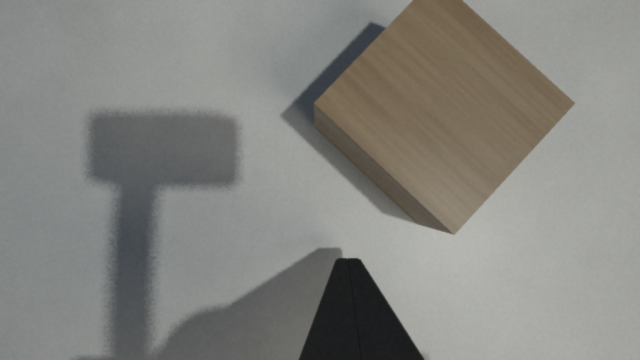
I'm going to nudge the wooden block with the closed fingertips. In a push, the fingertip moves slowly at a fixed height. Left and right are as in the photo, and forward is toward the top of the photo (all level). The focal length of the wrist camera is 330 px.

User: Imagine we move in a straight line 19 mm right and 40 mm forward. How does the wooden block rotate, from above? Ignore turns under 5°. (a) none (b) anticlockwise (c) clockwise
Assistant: a

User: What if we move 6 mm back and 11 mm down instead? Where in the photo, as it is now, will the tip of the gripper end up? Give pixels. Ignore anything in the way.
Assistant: (344, 273)
